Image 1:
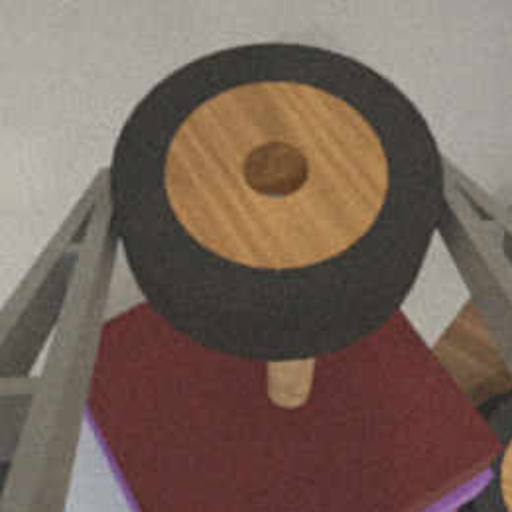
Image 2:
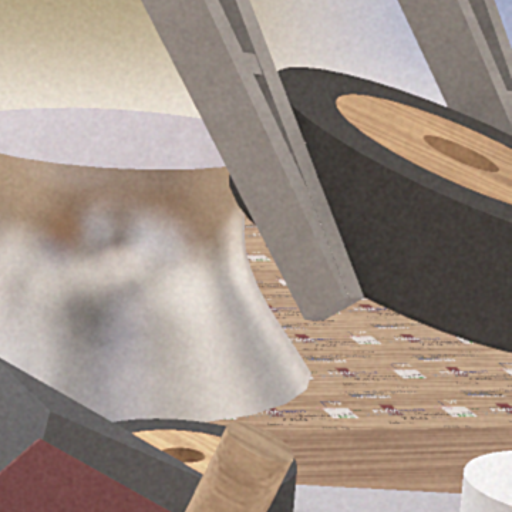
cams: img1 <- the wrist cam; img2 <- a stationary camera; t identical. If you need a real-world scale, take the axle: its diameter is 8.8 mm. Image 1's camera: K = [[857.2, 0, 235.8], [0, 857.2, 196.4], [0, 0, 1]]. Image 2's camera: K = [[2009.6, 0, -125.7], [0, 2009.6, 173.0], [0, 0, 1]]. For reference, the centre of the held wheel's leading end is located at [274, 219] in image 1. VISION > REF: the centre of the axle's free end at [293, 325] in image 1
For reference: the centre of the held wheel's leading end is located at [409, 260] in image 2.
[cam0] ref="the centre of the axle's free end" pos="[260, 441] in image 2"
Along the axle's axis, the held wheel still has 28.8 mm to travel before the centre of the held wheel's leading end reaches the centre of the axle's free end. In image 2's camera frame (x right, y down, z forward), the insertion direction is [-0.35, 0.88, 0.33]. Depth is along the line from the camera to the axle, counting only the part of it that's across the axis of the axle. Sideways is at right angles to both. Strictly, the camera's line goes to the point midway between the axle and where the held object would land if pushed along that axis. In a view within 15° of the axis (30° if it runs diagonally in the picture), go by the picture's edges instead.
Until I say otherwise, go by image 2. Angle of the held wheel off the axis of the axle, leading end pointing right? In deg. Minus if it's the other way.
1
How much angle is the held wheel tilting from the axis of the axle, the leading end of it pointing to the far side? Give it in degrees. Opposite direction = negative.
0
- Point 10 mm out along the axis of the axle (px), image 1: [295, 301]
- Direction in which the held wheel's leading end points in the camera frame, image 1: [0.02, 0.52, 0.85]
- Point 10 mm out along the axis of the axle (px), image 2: [294, 372]
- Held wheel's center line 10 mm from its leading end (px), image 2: [445, 184]
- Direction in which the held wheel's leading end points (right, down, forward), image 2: [-0.34, 0.89, 0.32]
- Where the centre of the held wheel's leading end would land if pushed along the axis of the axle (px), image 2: [306, 463]
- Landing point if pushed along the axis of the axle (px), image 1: [272, 301]
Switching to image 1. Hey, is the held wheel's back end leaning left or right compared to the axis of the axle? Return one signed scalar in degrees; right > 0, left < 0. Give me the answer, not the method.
0
